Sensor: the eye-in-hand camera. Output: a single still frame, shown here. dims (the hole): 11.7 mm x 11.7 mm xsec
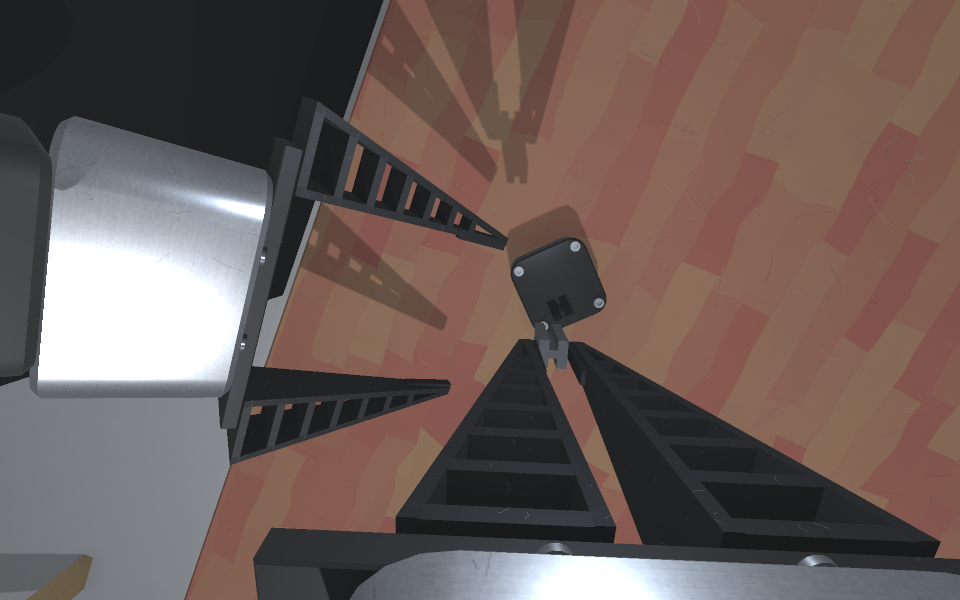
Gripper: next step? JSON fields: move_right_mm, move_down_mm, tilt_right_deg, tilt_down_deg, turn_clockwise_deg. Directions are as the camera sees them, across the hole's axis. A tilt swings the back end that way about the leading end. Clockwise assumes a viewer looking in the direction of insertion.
{"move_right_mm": 12.8, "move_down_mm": -0.2, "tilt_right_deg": 0, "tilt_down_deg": 0, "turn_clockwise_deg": -27}
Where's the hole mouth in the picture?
(560, 307)
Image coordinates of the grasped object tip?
(546, 335)
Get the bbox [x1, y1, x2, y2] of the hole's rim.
[547, 294, 573, 320]
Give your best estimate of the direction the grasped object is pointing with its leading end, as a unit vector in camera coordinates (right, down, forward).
[0.07, -0.17, 0.98]
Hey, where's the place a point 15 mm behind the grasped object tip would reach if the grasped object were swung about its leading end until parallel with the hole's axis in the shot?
(550, 345)
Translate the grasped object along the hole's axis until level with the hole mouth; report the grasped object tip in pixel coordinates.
(537, 307)
